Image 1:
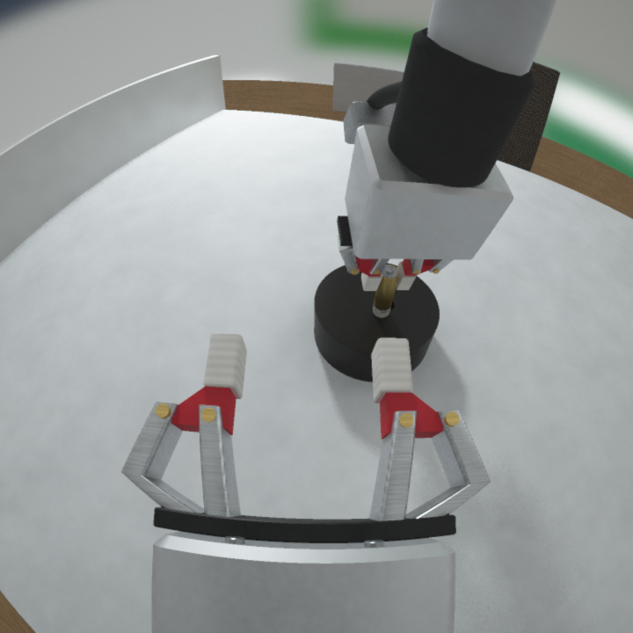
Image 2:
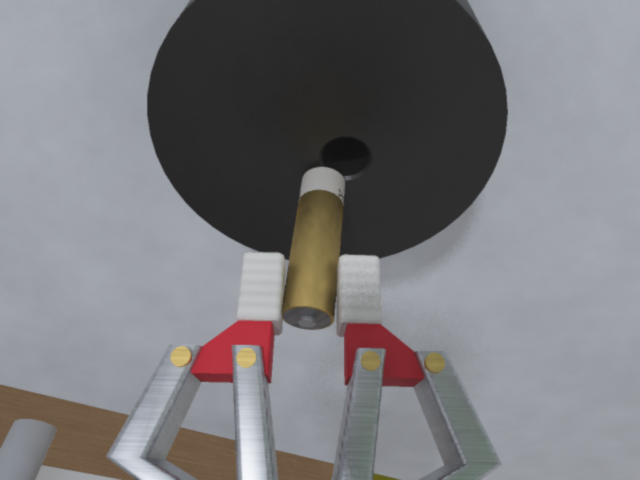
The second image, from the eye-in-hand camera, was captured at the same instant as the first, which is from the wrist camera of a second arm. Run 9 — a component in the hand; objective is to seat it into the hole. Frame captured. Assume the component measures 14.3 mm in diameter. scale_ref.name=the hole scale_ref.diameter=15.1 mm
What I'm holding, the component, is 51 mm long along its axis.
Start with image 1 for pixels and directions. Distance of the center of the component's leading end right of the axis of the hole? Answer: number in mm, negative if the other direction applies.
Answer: -2.8
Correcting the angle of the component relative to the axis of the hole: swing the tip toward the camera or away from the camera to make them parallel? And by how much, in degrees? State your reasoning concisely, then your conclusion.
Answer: If it were straight, the component would be seen about 43° from end-on
It's seen about 36° from end-on
Its tail end leans 43 - 36 = 7° toward the camera, so its tip points away from the camera
Final answer: Toward, 7 deg
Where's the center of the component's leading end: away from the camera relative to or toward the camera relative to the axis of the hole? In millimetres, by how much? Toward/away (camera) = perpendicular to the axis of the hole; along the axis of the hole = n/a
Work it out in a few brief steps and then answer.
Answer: Image 1: tip at [381, 310], hole at [386, 303]
Image 2: tip at [323, 182], hole at [345, 159]
Let g be the gap along the axis, d the offset away from image 1's camera, and s the offset to the right in image 1
s ≈ -2.8 mm
In image 1 it looks -7.1 mm out along the axis: 0.69 g + 0.72 d = -7.1
In image 2 it looks 7.4 mm out along the axis: 0.59 g - 0.73 d + 0.35 s = 7.4
Solving: g = 0.9 mm, d = -10.7 mm
Final answer: Toward, 10.7 mm
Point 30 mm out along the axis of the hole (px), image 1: [391, 277]
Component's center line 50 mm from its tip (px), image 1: [389, 271]
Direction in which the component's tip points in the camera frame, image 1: [0.03, 0.53, 0.84]
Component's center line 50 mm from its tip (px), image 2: [307, 319]
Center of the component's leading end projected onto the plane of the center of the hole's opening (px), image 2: [323, 180]
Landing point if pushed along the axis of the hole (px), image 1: [380, 311]
